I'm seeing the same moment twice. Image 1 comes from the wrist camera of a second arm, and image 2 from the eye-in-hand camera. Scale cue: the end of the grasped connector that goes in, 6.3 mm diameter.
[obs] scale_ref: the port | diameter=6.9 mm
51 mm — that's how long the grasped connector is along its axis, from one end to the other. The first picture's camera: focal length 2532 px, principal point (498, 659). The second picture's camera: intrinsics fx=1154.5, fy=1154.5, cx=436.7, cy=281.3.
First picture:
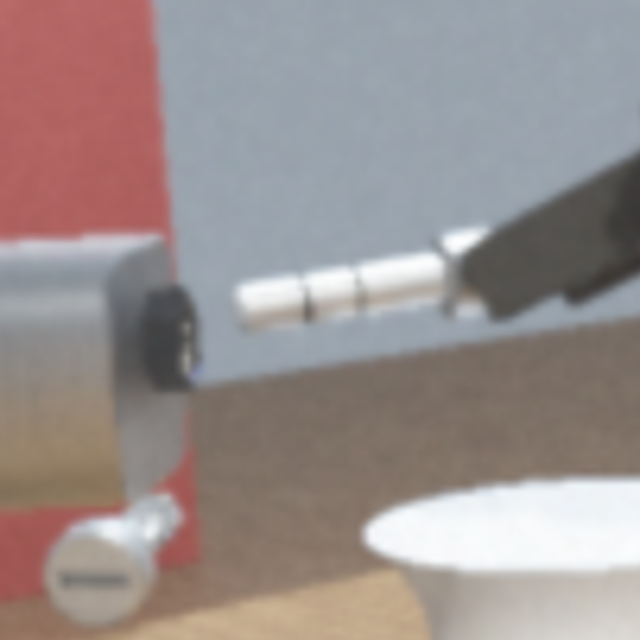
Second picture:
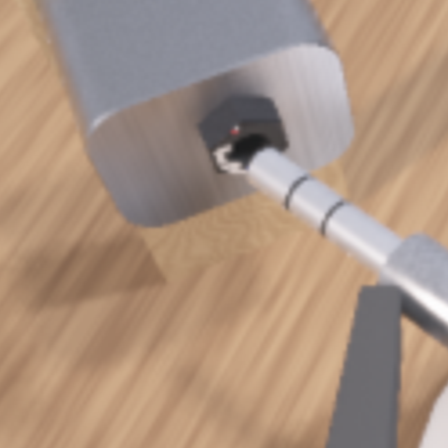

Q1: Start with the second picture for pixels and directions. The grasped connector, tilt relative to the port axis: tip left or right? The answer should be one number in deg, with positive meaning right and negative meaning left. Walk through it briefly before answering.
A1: Tip at (259, 164)
30 mm back along its center line: (403, 267)
If it were straight, that would be at (328, 324)
The difference has a component of 92.3 px right
At about 7.15 px/mm, that's 92.3 / 7.15 = 12.9 mm
Its back end leans asin(12.9 / 30) = 25° that way, so its tip points left
Answer: -25
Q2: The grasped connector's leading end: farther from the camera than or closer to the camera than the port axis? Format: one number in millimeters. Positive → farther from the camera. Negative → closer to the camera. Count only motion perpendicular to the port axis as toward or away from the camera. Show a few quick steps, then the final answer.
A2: The second picture: tip at (259, 164), port at (249, 148)
The first picture: tip at (233, 311), port at (191, 339)
Let g be the gap along the axis, d the offset away from the second picture's camera, and s the offset to the right in the second picture
s ≈ 0.4 mm
In the second picture it looks 2.7 mm out along the axis: 0.79 g + 0.61 d = 2.7
In the first picture it looks -3.4 mm across the axis (down is positive): 0.99 d - 0.17 s = -3.4
Solving: g = 6.0 mm, d = -3.4 mm
Answer: -3.4
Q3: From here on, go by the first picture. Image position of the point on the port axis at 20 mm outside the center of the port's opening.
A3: (339, 332)
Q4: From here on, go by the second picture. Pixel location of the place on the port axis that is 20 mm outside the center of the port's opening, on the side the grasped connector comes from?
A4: (292, 247)
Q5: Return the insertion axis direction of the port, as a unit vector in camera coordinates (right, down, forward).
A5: [-0.39, -0.79, 0.47]
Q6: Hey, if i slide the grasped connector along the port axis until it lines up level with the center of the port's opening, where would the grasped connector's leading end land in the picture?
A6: (246, 135)
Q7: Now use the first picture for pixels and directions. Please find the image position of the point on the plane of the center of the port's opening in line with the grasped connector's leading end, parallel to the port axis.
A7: (189, 313)
